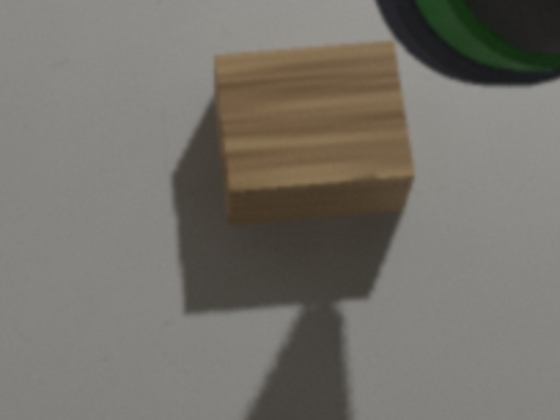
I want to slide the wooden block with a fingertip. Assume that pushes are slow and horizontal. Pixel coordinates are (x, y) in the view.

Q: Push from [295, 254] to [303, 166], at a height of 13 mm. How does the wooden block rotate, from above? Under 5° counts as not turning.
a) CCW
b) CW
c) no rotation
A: c

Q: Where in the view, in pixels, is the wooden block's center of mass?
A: [310, 133]

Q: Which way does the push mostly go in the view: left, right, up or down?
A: up
